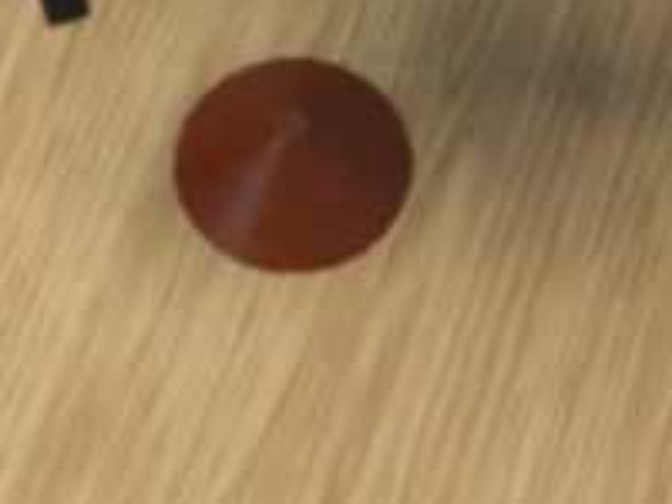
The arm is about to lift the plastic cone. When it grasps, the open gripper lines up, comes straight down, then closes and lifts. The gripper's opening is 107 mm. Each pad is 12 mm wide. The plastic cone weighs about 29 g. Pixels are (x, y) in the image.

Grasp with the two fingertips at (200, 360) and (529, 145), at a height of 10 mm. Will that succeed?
No.
